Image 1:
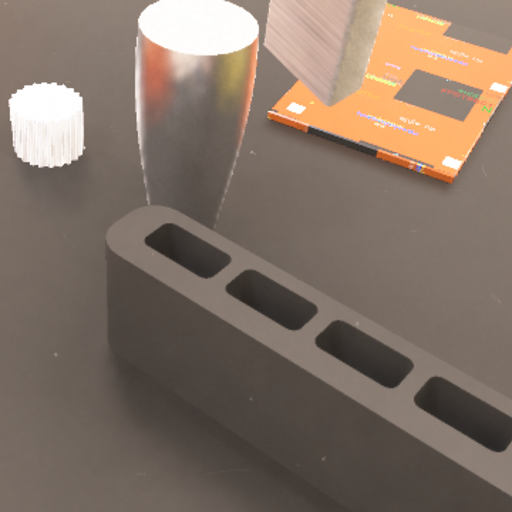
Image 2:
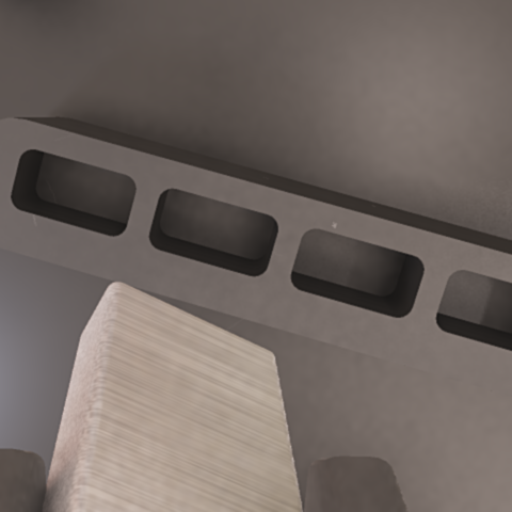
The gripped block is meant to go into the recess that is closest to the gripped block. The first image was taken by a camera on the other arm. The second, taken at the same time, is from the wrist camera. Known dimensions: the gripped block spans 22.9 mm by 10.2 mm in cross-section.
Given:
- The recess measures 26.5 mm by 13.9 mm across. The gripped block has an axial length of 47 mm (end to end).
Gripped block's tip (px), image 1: (312, 65)
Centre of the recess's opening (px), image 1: (271, 299)
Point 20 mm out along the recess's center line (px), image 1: (282, 245)
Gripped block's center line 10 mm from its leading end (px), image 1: (320, 29)
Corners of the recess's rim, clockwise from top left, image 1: (221, 289), (249, 266), (322, 308), (295, 333)
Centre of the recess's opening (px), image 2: (213, 232)
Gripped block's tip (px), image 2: (178, 347)
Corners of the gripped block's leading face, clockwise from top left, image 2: (113, 277), (278, 354), (238, 413), (77, 341)
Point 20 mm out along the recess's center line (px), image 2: (207, 248)
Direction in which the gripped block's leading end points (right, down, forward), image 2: [0.02, -0.38, 0.92]
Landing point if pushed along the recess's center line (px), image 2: (210, 248)
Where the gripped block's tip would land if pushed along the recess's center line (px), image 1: (265, 305)
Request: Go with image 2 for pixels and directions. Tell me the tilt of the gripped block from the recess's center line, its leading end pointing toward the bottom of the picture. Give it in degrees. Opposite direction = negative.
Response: -16
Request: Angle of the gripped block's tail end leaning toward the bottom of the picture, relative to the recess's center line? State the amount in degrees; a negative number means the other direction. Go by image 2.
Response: 16
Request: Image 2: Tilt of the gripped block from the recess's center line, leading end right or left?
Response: Left
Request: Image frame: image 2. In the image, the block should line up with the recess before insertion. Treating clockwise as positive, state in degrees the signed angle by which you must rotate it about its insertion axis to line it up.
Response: -13°
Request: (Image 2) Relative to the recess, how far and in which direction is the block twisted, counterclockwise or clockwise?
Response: It's twisted 13° clockwise.
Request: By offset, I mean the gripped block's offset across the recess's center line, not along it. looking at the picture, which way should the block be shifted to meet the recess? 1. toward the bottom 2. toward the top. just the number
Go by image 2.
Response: 2
